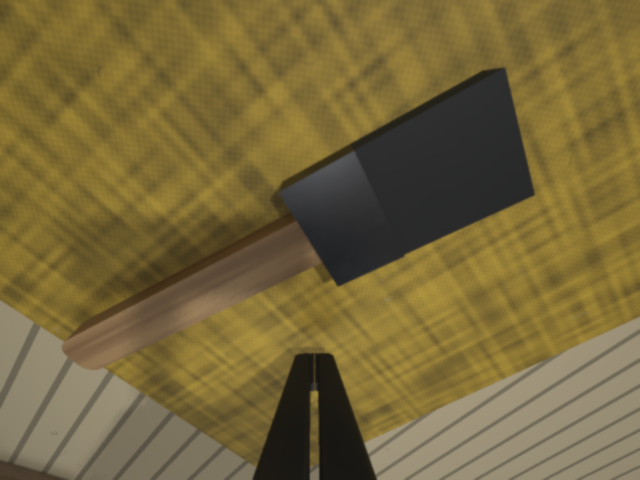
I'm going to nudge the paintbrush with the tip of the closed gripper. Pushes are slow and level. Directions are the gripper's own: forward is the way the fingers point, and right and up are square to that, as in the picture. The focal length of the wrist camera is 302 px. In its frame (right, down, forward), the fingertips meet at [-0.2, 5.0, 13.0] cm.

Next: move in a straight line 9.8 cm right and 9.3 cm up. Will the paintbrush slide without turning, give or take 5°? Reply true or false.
true

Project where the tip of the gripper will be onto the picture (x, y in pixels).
[636, 128]
